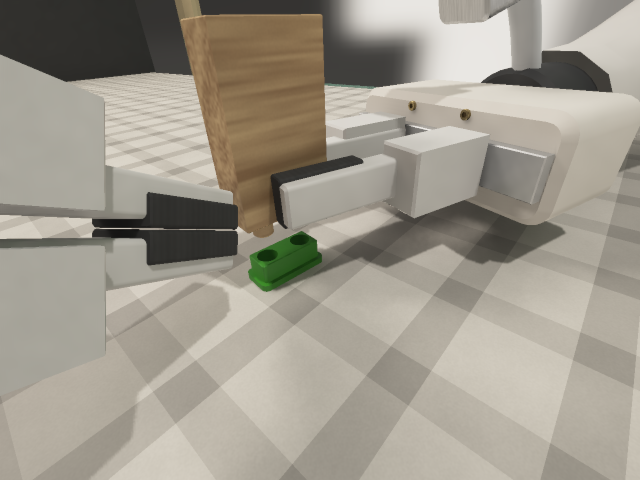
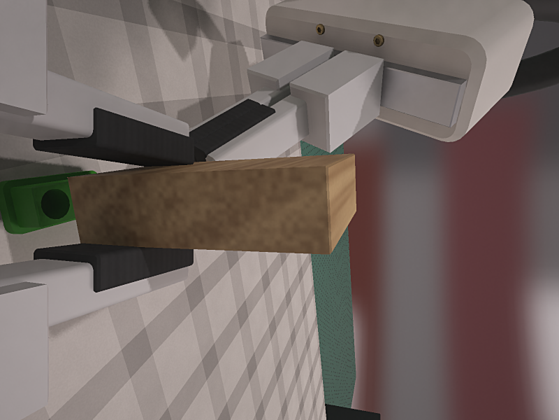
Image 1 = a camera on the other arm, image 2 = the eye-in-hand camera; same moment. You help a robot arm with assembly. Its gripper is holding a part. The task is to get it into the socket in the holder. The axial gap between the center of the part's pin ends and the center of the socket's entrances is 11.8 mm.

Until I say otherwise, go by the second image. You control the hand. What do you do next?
It's lined up and straight, so push it straight in.
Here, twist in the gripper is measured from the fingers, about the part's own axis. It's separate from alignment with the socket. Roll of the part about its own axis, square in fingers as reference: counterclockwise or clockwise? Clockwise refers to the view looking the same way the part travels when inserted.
counterclockwise
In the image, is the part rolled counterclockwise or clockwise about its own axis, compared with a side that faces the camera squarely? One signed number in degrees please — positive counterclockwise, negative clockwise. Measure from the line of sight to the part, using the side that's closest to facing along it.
+9
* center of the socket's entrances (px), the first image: (284,247)
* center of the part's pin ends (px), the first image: (281,225)
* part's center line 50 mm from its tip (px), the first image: (265,105)
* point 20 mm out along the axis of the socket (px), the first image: (279,208)
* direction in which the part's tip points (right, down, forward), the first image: [0.04, 0.84, 0.55]
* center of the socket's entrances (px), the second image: (81,198)
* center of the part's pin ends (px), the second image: (109,198)
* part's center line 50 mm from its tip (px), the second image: (251,195)
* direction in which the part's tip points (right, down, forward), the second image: [-0.95, 0.00, 0.32]
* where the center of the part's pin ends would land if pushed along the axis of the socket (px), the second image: (81,198)
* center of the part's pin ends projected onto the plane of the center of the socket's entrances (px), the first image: (283,247)
